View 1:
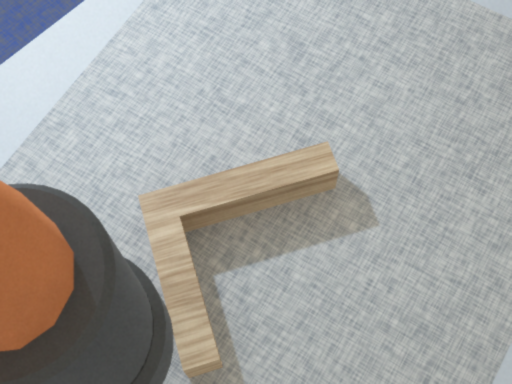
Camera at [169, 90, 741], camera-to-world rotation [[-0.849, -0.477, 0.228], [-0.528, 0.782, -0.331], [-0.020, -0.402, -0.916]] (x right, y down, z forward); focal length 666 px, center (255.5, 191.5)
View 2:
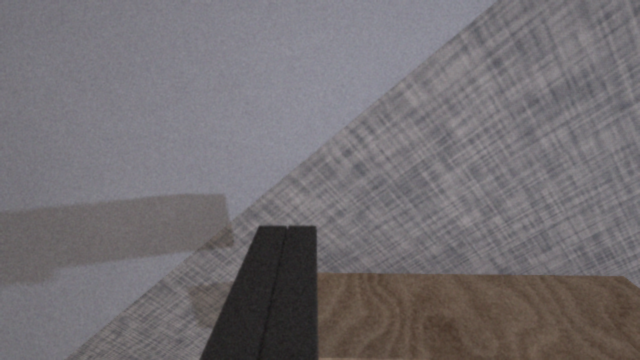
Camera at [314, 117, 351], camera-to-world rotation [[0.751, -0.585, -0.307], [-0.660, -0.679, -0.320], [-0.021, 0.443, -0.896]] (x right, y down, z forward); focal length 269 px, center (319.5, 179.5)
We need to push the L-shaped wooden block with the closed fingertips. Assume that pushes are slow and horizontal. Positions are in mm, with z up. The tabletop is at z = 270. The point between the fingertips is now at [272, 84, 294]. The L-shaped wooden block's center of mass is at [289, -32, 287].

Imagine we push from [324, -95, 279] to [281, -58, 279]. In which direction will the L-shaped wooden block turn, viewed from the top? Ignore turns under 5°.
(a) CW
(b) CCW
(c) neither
a
